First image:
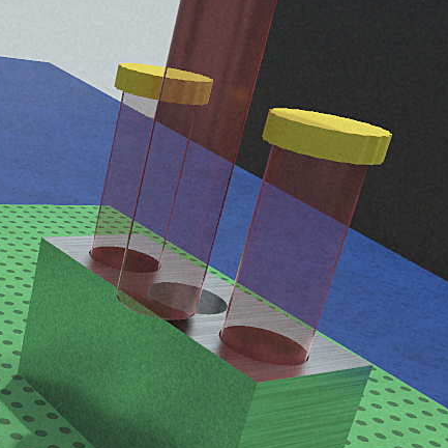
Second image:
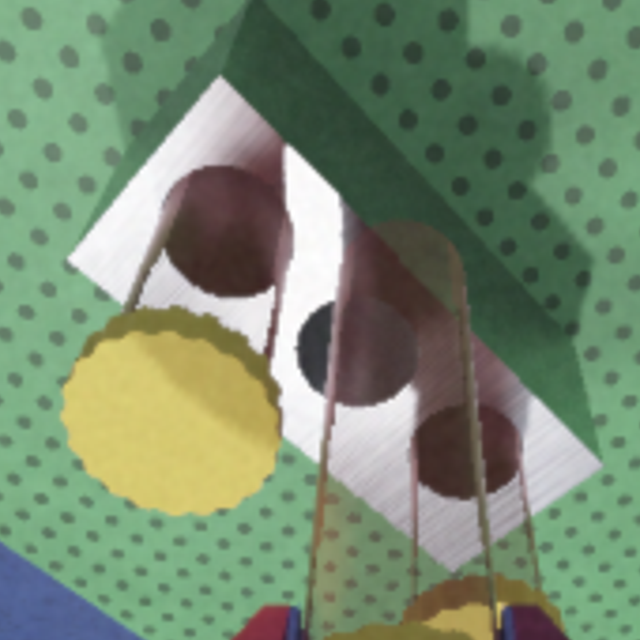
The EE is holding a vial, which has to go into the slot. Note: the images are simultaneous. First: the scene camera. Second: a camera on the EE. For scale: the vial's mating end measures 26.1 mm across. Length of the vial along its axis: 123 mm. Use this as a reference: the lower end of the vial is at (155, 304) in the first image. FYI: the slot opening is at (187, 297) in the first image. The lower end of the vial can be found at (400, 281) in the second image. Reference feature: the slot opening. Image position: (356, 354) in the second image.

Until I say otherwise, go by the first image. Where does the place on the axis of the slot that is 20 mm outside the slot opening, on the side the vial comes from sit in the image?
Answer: (201, 241)

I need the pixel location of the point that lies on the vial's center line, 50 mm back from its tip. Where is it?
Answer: (191, 152)

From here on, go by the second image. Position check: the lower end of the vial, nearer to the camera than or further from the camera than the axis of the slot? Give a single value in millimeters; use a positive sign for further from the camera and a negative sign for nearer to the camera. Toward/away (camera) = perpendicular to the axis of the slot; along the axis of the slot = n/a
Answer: -17.4

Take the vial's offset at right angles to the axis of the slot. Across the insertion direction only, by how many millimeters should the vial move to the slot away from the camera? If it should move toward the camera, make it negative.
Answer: +17.4 mm

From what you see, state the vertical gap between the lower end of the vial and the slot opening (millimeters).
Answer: 1.2 mm

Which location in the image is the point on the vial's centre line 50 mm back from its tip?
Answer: (400, 418)

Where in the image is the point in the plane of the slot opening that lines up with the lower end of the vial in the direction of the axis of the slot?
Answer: (400, 278)

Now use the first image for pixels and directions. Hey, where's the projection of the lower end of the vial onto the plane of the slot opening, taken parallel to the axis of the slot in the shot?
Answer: (154, 308)
